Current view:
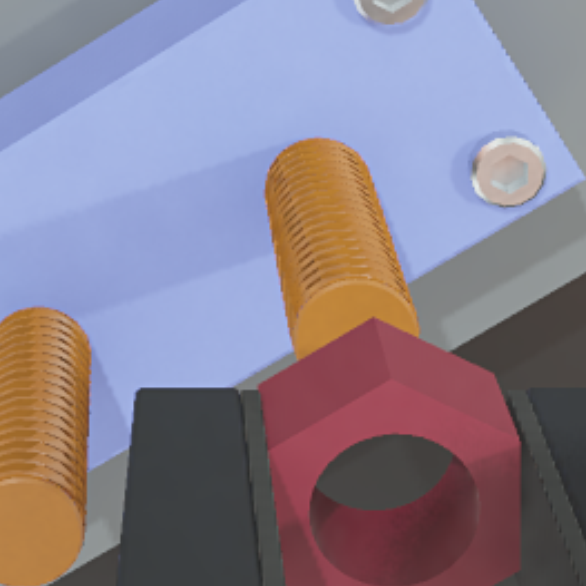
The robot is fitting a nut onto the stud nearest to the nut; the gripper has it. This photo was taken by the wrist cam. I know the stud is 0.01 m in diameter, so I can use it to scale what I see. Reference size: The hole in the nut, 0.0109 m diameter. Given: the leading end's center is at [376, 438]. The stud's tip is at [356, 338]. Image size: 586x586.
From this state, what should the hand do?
It's lined up and straight, so guide it straight on.
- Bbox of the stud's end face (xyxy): [293, 280, 419, 396]
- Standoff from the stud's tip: 14.1 mm
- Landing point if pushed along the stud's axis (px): [350, 337]
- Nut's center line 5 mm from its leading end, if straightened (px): [386, 480]
